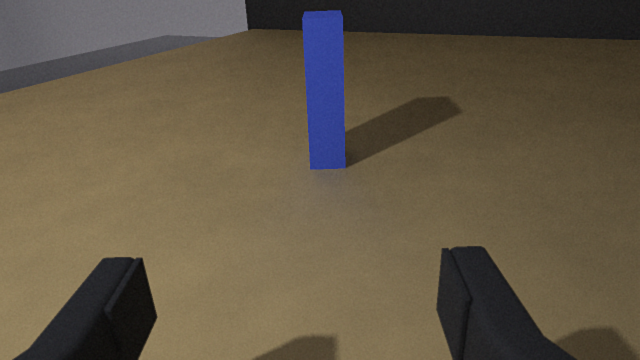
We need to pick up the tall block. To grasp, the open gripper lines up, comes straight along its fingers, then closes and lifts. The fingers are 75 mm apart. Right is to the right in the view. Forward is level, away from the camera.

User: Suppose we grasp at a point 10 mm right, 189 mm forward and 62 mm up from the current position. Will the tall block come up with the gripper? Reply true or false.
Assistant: false
